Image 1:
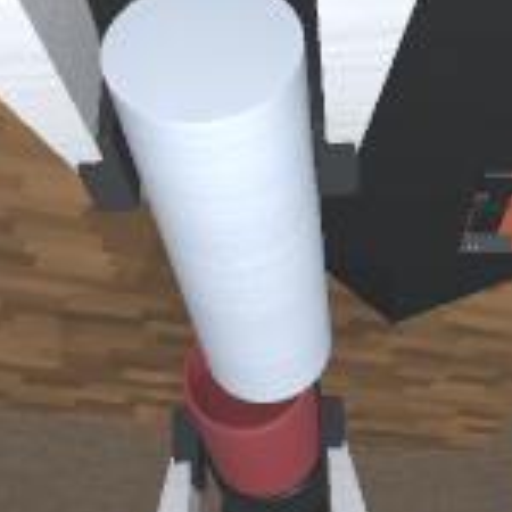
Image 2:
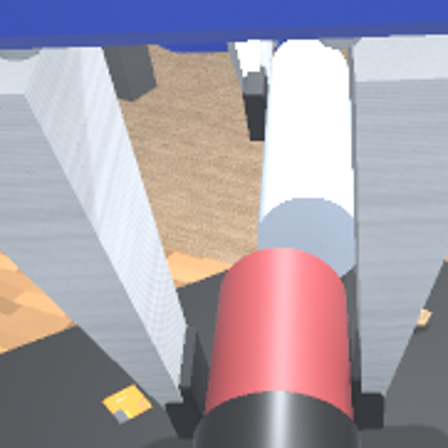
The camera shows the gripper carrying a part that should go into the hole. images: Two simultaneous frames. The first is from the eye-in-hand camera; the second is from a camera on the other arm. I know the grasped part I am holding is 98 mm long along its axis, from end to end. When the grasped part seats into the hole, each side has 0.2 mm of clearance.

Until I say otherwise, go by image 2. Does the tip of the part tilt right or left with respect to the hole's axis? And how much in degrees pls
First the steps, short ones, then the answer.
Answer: Tip at (310, 243)
50 mm back along its center line: (309, 148)
If it were straight, that would be at (309, 150)
The difference has a component of 0.0 px left
At about 3.08 px/mm, that's 0.0 / 3.08 = 0.0 mm
Its tail end leans asin(0.0 / 50) = 0° that way
So: 0°

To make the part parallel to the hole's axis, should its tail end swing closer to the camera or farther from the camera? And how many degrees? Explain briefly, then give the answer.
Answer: Tip at (310, 243)
50 mm back along its center line: (309, 148)
If it were straight, that would be at (309, 150)
The difference has a component of 2.2 px closer to the camera
At about 2.92 px/mm, that's 2.2 / 2.92 = 0.8 mm
Its tail end leans asin(0.8 / 50) = 1° that way, so its tip points farther from the camera
So: Farther, 1°

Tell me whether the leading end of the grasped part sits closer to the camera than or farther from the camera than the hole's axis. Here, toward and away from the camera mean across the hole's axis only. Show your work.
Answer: Image 2: tip at (310, 243), hole at (283, 299)
Image 1: tip at (268, 342), hole at (246, 371)
Let g be the gap along the axis, d the offset away from image 2's camera, and s the offset to the right in image 2
s ≈ 6.9 mm
In image 2 it looks 15.8 mm out along the axis: 0.65 g - 0.76 d + 0.02 s = 15.8
In image 1 it looks 4.9 mm out along the axis: 0.44 g + 0.89 d - 0.11 s = 4.9
Solving: g = 20.0 mm, d = -3.5 mm
So: Closer

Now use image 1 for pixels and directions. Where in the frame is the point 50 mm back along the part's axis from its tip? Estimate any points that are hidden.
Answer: (242, 226)

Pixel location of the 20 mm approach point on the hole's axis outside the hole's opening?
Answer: (236, 335)

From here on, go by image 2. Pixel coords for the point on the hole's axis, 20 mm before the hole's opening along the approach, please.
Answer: (285, 252)

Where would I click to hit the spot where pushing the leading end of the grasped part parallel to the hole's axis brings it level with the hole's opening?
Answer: (310, 289)

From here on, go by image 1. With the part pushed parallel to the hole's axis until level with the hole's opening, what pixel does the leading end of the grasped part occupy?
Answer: (275, 378)

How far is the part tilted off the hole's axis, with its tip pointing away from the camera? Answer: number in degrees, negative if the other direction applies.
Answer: 1
